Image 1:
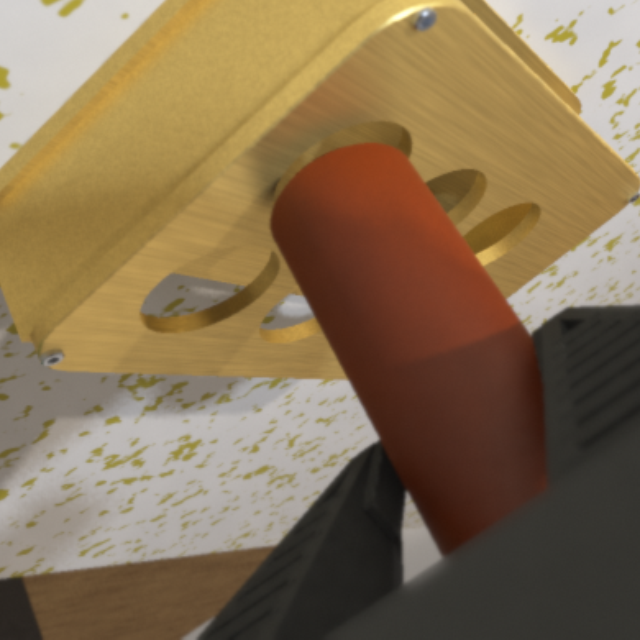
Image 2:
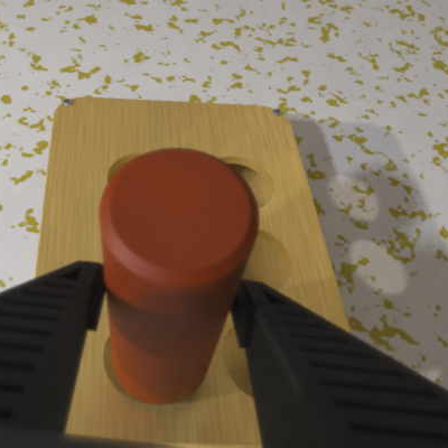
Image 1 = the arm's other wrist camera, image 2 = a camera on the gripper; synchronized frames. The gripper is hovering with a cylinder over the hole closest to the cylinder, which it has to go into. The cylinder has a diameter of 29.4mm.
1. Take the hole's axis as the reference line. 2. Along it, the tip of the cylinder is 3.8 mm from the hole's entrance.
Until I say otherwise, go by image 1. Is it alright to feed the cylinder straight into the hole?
Not yet. Tilt the cylinder's back end 10 degrees further from the camera, pivoting on its tip. Move the cylinder 2.9 mm to the right and 0.7 mm further from the camera. Then slide it straight in.
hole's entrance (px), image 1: [344, 175]
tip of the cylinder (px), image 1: [339, 196]
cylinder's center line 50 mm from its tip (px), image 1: [469, 408]
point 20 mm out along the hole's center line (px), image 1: [394, 256]
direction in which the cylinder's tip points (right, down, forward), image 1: [-0.48, -0.70, 0.52]
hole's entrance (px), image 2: [151, 356]
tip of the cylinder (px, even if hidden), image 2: [160, 356]
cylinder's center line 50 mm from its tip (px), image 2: [169, 289]
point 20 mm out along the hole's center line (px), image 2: [157, 324]
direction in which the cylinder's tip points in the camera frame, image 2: [-0.03, 0.56, 0.83]
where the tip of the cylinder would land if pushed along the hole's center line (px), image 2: [159, 361]
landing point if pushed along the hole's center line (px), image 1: [331, 181]
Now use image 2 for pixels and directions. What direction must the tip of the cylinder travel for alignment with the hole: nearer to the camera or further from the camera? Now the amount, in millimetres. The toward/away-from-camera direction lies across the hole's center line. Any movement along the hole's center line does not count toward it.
further, 1.0 mm
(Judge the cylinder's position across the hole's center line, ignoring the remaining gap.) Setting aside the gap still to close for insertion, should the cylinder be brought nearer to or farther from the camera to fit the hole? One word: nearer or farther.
farther
